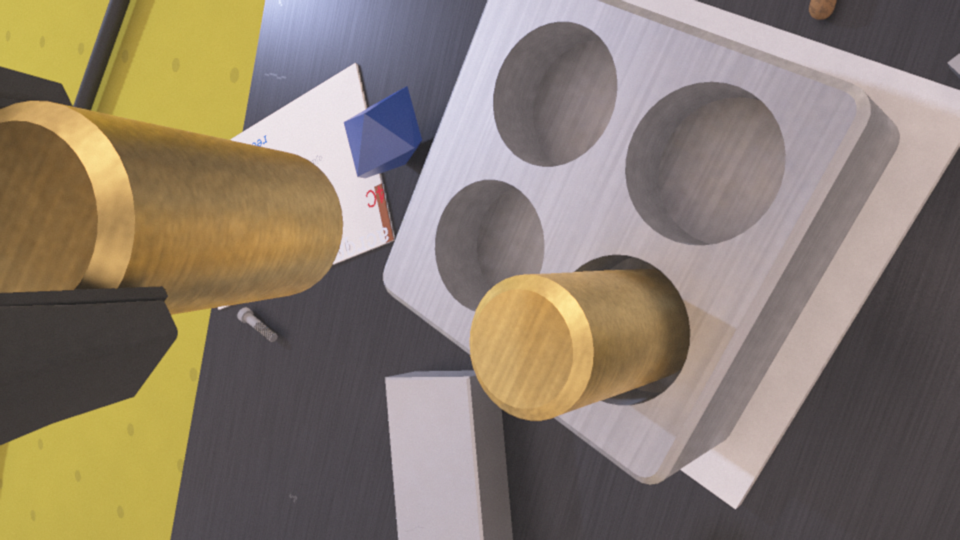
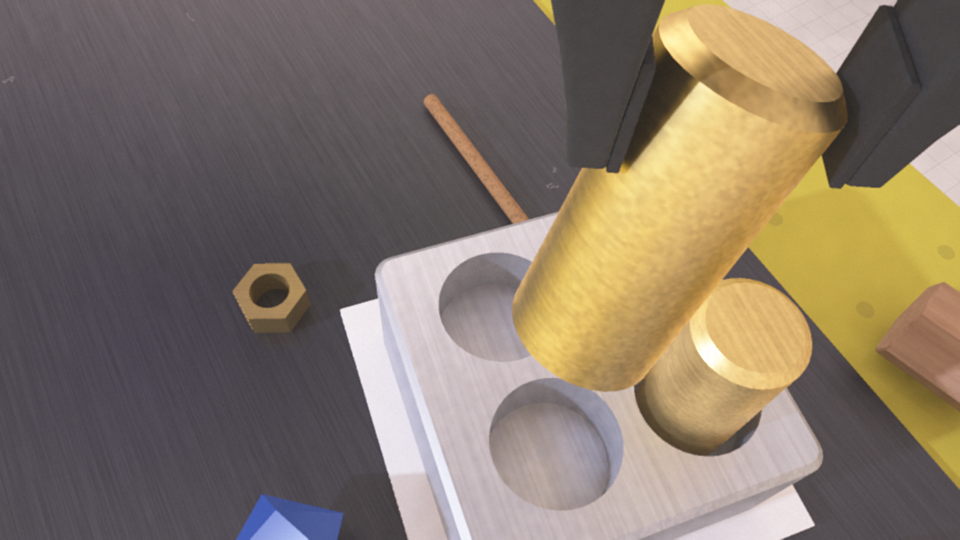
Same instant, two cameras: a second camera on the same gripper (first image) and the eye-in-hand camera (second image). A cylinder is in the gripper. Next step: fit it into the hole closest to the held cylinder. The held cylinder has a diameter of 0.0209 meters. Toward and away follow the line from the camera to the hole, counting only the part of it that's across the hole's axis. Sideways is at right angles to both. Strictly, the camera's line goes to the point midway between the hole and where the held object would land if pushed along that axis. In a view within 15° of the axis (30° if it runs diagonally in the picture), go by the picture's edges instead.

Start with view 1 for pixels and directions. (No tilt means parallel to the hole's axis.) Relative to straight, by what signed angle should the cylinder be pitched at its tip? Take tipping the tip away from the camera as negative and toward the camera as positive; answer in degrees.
+21°
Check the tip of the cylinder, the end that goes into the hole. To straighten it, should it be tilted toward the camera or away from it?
Toward the camera
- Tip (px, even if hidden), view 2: (576, 337)
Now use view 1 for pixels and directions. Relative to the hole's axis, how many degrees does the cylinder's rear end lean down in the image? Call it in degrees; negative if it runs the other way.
+1
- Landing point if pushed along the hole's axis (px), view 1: (475, 231)
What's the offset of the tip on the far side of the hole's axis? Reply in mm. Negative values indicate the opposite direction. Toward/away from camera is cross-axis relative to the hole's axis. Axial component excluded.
+2.8
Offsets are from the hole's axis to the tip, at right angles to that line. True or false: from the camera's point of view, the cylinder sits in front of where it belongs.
False
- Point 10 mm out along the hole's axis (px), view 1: (455, 246)
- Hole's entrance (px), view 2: (556, 441)
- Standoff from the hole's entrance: 47.5 mm
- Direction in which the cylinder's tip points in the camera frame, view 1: [0.25, -0.05, 0.97]
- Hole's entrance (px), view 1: (486, 246)
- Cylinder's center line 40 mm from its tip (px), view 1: (68, 219)
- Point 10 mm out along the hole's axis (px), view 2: (564, 424)
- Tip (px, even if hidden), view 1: (283, 224)
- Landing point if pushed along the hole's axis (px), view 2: (535, 440)
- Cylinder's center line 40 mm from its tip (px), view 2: (732, 99)
